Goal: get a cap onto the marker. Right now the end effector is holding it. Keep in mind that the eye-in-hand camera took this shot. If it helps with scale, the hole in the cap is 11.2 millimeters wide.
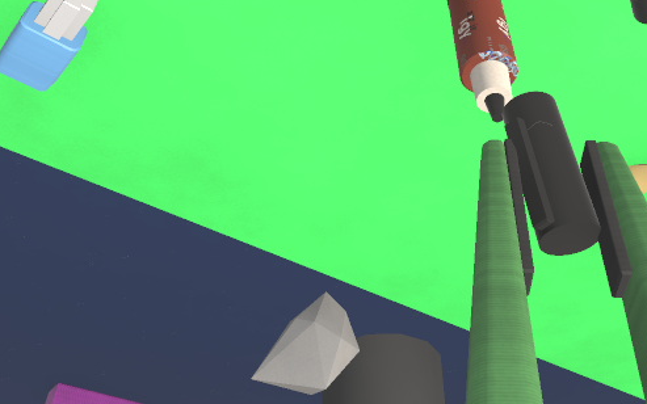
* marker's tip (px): (498, 118)
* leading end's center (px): (528, 109)
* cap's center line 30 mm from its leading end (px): (562, 213)
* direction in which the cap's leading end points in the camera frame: [-0.11, -0.73, 0.68]
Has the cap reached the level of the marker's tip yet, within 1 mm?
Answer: no
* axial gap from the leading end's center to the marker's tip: 5.0 mm
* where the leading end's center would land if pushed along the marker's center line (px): (525, 95)
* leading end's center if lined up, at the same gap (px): (500, 132)
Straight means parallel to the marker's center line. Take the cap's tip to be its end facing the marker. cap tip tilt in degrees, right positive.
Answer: -3
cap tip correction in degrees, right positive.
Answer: 3
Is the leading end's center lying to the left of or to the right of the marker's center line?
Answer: right
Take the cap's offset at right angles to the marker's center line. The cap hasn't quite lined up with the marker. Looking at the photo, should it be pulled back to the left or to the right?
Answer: It should be pulled back to the left.
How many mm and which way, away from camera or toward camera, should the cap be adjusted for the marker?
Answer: 6.1 mm away from the camera.
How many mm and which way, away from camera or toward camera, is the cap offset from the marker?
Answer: 6.1 mm toward the camera.
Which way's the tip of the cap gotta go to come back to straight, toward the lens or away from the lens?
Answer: Away
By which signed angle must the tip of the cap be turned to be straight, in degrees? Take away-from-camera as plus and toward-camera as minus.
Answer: +5°
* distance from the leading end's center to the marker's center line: 10.0 mm
